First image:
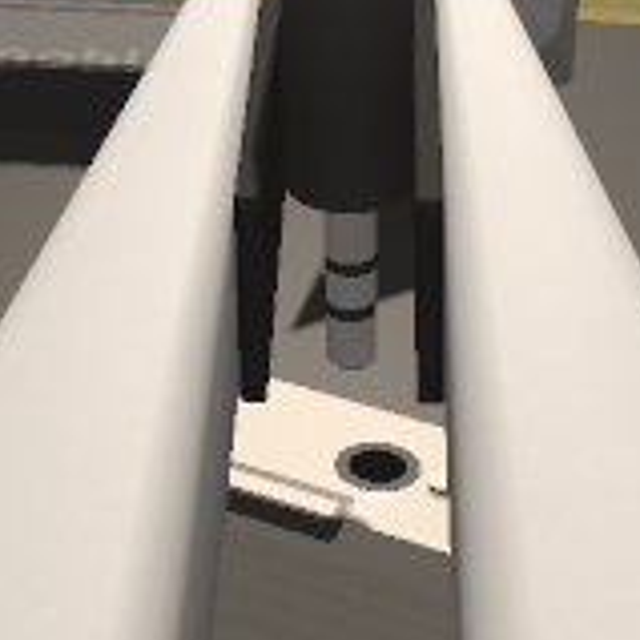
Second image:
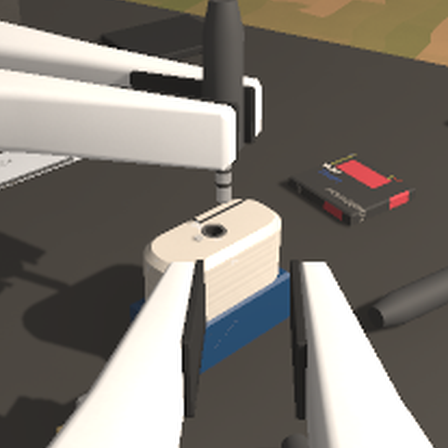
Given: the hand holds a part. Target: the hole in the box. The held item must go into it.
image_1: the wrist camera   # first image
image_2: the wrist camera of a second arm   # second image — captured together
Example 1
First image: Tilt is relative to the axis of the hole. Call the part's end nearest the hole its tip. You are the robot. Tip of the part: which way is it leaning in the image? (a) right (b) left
a
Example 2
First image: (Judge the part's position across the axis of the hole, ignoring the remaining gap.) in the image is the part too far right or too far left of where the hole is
too far left
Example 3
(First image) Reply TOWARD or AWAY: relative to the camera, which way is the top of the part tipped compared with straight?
TOWARD
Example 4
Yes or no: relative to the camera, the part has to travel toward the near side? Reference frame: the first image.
Yes
